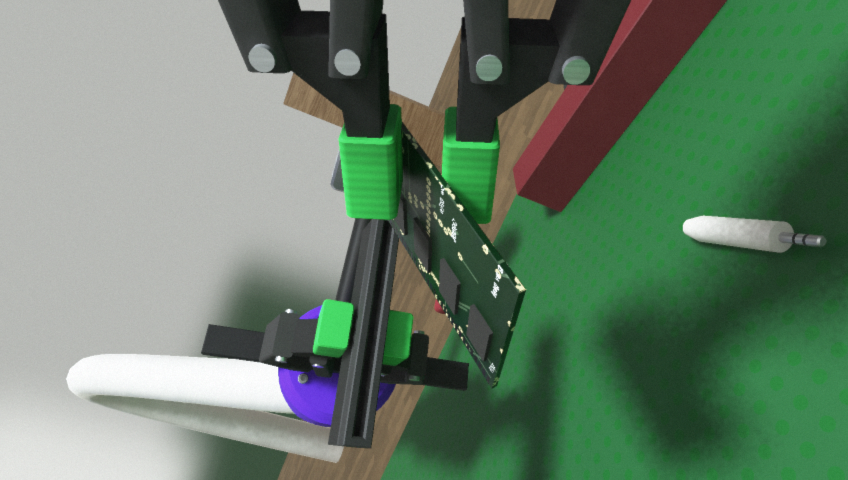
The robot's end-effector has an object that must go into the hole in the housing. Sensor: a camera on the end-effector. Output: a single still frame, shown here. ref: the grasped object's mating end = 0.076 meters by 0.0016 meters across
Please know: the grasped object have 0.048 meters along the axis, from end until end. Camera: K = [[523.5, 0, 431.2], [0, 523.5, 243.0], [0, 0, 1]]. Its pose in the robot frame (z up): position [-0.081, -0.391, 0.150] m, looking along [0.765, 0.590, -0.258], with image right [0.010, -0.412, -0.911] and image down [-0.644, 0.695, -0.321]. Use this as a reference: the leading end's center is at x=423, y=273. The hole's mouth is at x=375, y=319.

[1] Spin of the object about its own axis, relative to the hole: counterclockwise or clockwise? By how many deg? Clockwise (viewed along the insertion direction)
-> counterclockwise, 31.1°
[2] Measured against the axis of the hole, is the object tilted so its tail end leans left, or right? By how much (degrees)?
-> left, 20.9°
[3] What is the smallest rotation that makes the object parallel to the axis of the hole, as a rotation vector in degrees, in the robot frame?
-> [21, -11, -11]
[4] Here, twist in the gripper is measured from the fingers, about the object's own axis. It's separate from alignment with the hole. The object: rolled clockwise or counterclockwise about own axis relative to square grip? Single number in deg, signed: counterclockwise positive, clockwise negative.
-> 31.1
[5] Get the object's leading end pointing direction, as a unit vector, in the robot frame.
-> [0.25, 0.89, -0.39]
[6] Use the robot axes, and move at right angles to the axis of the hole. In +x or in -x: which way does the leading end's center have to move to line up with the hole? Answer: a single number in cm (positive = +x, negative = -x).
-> -0.5
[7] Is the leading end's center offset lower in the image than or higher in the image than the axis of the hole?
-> higher
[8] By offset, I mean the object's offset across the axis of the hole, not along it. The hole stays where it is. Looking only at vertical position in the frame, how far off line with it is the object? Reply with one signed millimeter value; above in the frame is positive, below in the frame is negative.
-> +5 mm
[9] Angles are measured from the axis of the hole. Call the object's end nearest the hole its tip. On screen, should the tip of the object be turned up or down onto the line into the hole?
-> up
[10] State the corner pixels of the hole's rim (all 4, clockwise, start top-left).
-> x=385, y=220, x=393, y=222, x=363, y=436, x=354, y=435
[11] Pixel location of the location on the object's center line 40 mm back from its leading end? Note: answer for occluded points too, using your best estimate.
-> x=423, y=179
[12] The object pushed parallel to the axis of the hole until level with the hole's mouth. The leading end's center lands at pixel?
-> x=380, y=305
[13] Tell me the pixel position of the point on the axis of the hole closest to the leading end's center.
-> x=417, y=290
